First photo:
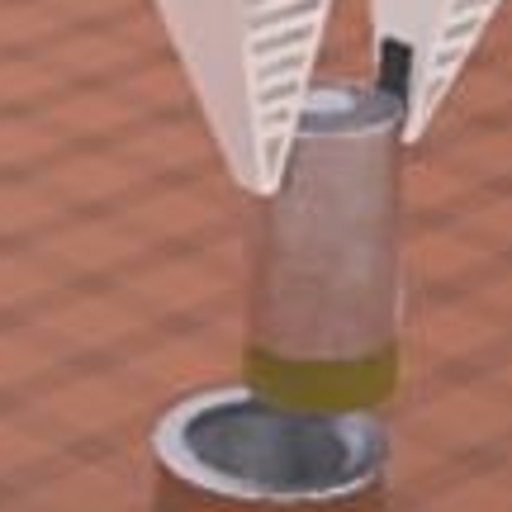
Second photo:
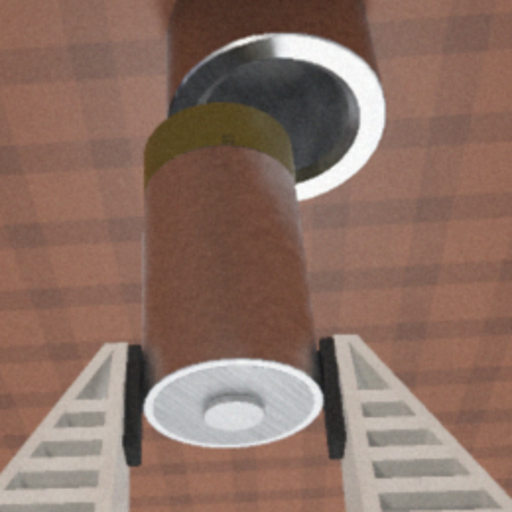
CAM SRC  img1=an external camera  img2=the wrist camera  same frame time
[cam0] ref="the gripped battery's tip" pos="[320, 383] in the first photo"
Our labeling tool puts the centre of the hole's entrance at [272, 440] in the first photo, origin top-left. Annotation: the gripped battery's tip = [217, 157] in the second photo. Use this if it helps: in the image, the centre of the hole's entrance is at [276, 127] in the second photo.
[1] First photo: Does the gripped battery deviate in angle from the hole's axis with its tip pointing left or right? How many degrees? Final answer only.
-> right, 2.6 degrees

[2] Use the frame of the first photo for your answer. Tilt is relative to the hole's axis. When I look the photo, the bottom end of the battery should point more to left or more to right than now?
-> left

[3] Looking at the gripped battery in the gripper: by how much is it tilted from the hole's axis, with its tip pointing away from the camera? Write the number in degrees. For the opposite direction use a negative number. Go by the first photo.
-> -1.4

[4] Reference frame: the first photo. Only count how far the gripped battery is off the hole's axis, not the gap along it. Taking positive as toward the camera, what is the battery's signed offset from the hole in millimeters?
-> -7.8 mm
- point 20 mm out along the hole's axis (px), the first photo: [278, 333]
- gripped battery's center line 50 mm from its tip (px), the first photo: [324, 106]
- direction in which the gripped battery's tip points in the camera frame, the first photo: [0.04, 0.90, 0.44]
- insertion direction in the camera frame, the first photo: [0.00, 0.88, 0.47]
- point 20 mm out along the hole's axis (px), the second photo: [284, 208]
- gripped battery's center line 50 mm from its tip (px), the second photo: [233, 408]
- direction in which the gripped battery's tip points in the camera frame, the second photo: [-0.03, -0.82, 0.57]
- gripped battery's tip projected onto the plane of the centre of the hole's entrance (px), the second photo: [216, 129]
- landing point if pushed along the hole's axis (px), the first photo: [317, 421]
